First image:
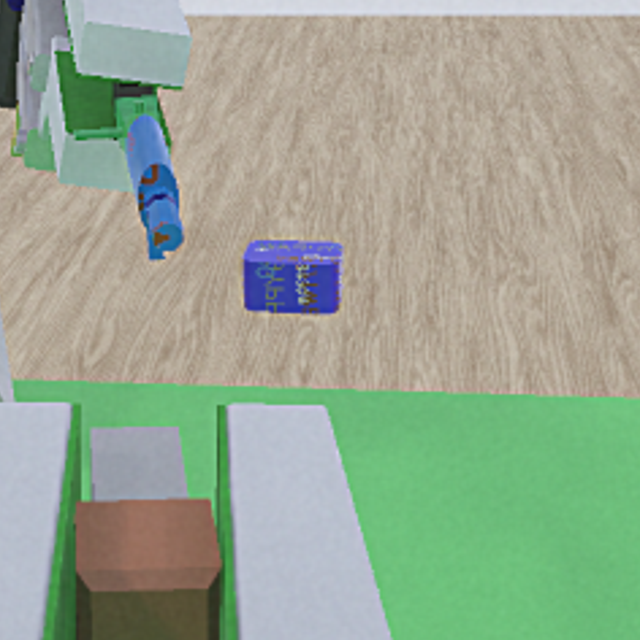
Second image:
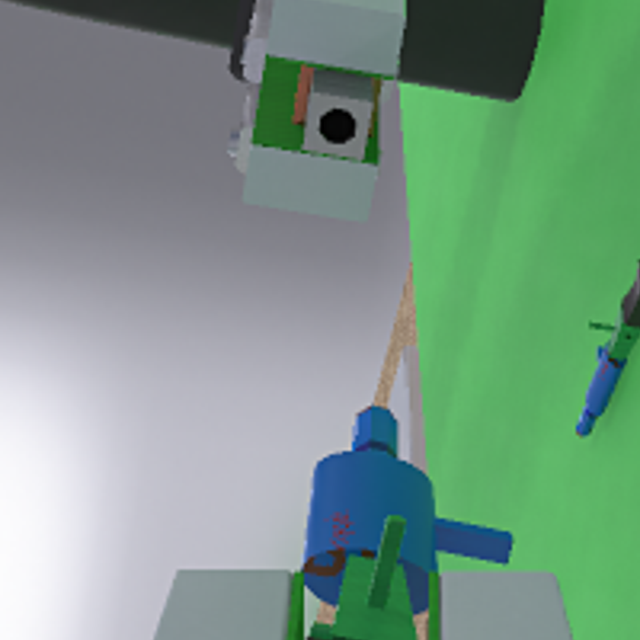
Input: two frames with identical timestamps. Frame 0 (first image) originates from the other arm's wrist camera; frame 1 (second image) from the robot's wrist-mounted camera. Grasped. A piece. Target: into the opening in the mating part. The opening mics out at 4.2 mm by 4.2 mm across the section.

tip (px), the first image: (168, 237)

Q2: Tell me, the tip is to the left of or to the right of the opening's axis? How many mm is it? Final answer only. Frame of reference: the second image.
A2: right, 4.4 mm

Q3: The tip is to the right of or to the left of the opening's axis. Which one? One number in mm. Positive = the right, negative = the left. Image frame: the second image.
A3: 4.4
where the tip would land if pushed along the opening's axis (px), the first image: (216, 520)
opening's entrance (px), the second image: (337, 126)

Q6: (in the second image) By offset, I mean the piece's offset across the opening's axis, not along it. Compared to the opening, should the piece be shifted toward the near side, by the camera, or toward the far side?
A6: Toward the near side, 8.0 mm.

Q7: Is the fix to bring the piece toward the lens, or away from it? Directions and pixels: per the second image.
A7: Toward the lens, 8.0 mm.

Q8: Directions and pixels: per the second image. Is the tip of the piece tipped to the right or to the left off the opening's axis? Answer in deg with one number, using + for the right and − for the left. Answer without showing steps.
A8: 1
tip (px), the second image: (375, 424)
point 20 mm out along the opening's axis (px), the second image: (335, 178)
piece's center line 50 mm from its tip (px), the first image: (134, 110)
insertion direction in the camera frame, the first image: [0.06, 0.27, -0.96]
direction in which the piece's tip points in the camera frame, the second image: [0.00, -0.29, 0.96]
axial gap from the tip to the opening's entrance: 68.0 mm
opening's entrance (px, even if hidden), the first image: (134, 466)

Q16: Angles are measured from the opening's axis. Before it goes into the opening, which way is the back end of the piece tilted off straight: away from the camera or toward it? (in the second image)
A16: The back end is tilted 3° toward the camera.

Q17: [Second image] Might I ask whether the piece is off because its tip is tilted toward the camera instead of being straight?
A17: No
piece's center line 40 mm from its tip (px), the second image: (368, 635)
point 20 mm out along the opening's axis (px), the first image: (125, 365)
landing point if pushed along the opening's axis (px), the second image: (372, 188)
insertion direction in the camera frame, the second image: [-0.02, -0.33, 0.94]

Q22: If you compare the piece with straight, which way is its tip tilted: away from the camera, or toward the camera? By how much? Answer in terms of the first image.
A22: Away from the camera, 2 degrees
